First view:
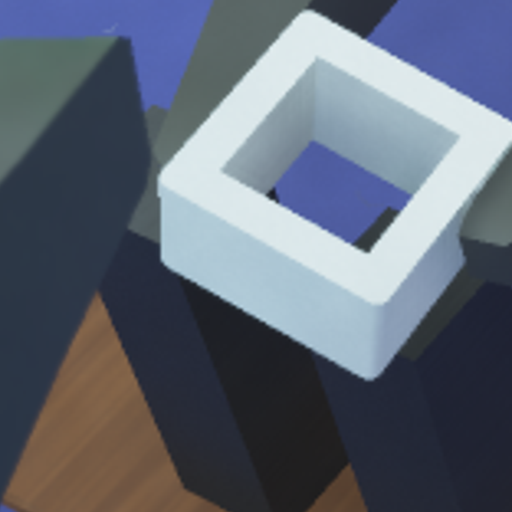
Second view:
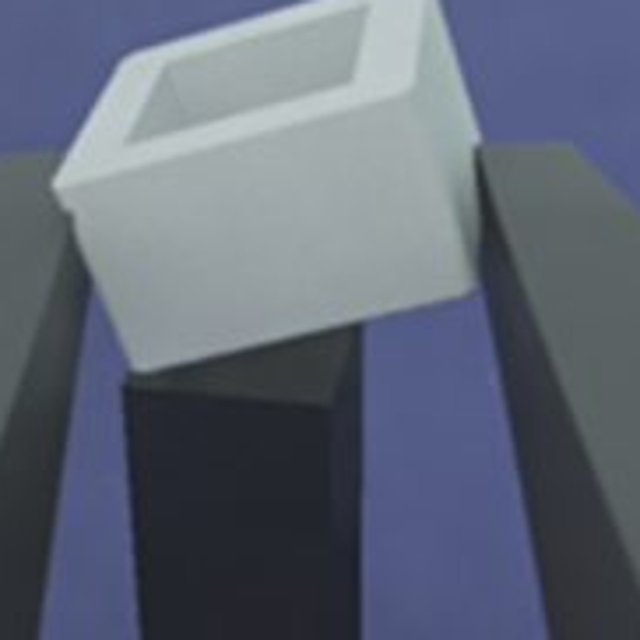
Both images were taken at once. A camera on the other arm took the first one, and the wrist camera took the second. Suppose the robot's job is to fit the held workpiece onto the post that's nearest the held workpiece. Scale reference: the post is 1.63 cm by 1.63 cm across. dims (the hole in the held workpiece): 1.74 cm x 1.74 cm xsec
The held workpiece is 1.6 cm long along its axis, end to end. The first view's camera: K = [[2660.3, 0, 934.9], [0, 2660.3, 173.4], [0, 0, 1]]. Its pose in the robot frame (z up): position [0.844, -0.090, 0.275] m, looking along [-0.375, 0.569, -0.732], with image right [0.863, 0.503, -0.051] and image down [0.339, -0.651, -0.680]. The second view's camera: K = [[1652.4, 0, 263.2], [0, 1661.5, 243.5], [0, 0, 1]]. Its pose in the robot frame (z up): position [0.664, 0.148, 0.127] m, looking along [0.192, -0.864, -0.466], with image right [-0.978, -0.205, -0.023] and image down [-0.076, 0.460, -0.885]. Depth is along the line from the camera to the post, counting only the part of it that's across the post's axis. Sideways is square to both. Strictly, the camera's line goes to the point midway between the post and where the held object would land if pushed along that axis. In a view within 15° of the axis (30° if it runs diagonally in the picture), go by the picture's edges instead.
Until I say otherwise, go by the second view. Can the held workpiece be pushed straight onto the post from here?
No. Swing the held workpiece's rear end 18 degrees right and 3 degrees towards the camera, pivoting on its bottom. Turn it 5 degrees clockwise, as seen from its rear end. Move the held workpiece 6 mm left and 1 mm towards the camera. Then guide it straight on.
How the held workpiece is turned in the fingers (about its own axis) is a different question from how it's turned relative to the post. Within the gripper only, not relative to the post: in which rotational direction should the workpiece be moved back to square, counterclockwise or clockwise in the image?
Counterclockwise
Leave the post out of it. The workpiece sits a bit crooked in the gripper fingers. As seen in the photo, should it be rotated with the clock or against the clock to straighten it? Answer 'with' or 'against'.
against
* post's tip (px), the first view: (401, 281)
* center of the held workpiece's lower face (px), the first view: (335, 234)
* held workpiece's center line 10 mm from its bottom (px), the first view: (339, 183)
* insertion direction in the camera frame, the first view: [0.05, 0.68, 0.73]
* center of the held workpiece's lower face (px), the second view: (317, 253)
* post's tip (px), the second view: (247, 339)
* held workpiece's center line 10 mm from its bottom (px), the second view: (276, 139)
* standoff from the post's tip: 7 mm
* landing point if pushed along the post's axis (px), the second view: (318, 331)
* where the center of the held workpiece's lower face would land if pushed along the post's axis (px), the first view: (349, 277)
